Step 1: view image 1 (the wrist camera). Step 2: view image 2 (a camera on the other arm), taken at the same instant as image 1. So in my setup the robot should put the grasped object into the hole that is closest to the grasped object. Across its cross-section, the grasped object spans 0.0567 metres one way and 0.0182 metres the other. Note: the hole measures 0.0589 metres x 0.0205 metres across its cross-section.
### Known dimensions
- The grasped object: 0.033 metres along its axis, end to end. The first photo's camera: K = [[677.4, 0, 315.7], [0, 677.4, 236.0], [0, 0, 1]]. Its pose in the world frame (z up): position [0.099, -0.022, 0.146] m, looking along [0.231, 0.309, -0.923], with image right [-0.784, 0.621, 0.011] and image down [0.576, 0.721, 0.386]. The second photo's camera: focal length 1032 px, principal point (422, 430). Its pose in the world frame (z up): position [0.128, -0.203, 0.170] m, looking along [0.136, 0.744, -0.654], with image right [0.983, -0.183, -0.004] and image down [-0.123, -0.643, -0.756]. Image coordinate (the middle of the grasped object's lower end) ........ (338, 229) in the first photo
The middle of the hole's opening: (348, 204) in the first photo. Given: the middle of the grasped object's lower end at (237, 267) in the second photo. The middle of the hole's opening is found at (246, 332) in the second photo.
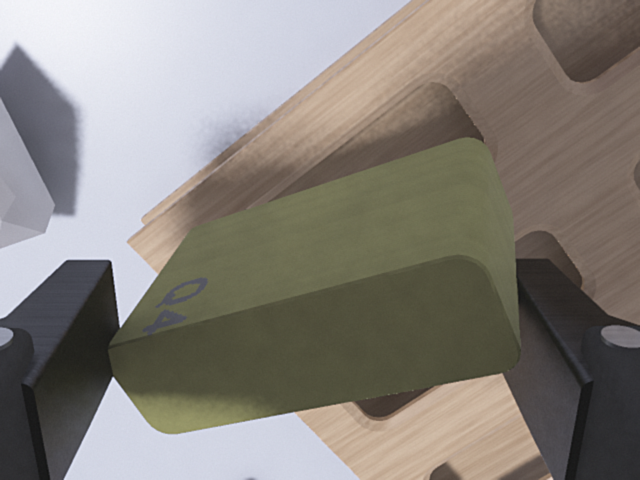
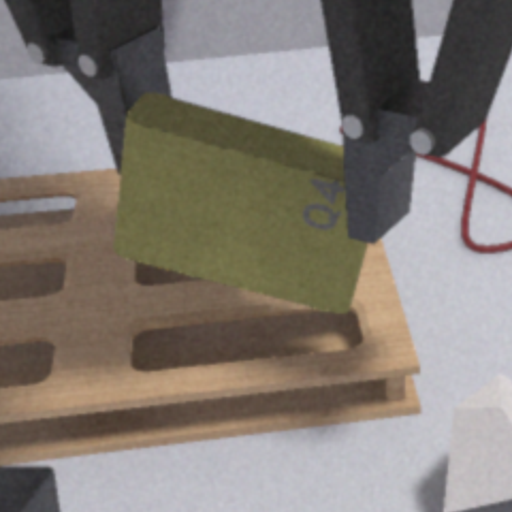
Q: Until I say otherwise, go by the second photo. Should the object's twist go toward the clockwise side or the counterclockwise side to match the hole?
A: counterclockwise
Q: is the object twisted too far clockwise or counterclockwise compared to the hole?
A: clockwise
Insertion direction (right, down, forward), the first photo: [-0.01, -0.39, 0.92]
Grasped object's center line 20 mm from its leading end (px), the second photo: (252, 193)
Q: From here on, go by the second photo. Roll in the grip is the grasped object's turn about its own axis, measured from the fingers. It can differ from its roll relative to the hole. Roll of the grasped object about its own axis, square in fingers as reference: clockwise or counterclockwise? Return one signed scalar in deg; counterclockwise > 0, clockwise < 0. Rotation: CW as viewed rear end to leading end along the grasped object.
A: 26
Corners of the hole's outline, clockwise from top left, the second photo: (130, 322), (354, 298), (365, 342), (128, 369)
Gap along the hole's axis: 22.0 mm
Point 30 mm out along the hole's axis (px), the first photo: (358, 266)
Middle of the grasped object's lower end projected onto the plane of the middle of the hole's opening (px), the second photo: (248, 342)
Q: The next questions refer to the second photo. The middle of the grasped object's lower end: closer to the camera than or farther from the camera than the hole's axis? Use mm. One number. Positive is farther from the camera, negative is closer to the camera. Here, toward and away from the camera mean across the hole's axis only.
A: -4.4
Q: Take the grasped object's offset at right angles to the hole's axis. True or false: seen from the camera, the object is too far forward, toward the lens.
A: True
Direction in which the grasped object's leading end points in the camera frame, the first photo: [0.21, -0.52, 0.83]
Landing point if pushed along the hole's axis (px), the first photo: (334, 188)
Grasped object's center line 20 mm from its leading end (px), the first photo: (313, 299)
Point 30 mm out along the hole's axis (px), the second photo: (232, 229)
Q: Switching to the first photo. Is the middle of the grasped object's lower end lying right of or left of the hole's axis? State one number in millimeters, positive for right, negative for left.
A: -2.4
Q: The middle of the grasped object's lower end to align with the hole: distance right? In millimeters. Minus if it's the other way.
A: 2.4
